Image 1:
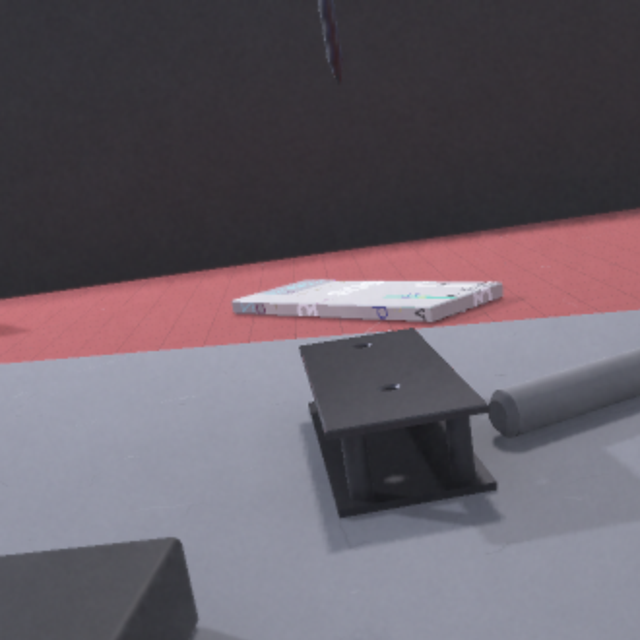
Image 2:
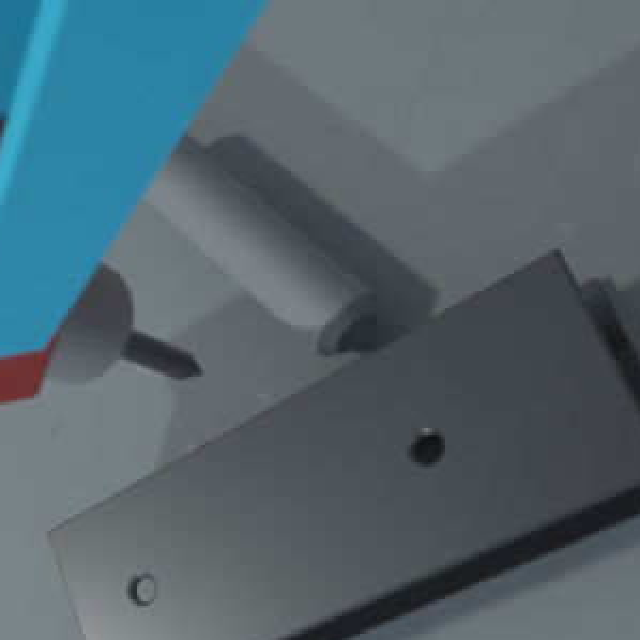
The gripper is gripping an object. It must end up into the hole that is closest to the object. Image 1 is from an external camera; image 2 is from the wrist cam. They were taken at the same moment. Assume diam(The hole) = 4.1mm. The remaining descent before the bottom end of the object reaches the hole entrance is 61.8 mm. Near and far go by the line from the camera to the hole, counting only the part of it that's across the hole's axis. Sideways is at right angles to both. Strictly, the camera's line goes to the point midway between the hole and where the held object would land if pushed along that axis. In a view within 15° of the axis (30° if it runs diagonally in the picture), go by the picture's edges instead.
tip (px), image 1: x=339, y=84
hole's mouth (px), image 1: x=388, y=387
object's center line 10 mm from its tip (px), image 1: x=330, y=29
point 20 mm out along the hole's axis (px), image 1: x=376, y=295
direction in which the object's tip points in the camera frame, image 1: [0.15, 0.92, 0.36]
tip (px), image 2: x=201, y=373
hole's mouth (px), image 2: x=426, y=447
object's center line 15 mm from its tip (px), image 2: x=130, y=345
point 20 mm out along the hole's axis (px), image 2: x=364, y=423
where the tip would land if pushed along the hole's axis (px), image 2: x=430, y=457
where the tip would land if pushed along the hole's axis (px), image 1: x=381, y=388

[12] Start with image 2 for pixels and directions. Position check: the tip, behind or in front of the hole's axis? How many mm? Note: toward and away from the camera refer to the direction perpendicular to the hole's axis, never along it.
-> 1.2 mm in front

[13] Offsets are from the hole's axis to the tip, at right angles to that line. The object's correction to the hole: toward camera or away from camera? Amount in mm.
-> Away from camera, 1.2 mm.

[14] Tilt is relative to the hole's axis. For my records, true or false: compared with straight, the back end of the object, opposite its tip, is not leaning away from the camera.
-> True

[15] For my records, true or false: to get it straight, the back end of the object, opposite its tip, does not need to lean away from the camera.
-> False

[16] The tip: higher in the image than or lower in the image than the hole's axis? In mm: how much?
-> 1.1 mm lower
